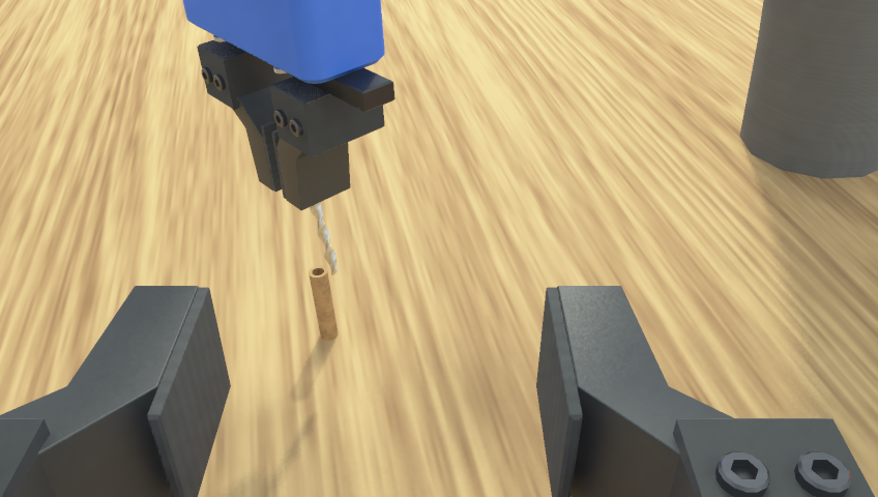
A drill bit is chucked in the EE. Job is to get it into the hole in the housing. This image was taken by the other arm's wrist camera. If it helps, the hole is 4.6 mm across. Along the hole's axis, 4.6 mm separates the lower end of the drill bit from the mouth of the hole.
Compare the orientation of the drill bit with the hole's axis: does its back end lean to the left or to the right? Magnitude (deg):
Left, 6 degrees
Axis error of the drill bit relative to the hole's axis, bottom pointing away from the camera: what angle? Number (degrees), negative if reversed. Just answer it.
-2
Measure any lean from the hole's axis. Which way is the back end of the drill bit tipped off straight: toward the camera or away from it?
The back end is tipped away from the camera.
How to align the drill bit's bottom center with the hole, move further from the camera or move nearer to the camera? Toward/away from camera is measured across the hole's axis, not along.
Further
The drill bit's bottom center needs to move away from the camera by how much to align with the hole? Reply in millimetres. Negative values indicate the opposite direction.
7.9
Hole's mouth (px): (317, 271)
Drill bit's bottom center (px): (334, 272)
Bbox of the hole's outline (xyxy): [311, 267, 324, 275]
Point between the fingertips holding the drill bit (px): (304, 184)
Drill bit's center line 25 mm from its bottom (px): (317, 215)
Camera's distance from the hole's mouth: 29.6 cm
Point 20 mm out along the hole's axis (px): (310, 228)
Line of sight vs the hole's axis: 52 degrees
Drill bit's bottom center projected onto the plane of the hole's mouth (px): (336, 281)
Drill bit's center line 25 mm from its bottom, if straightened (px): (325, 215)
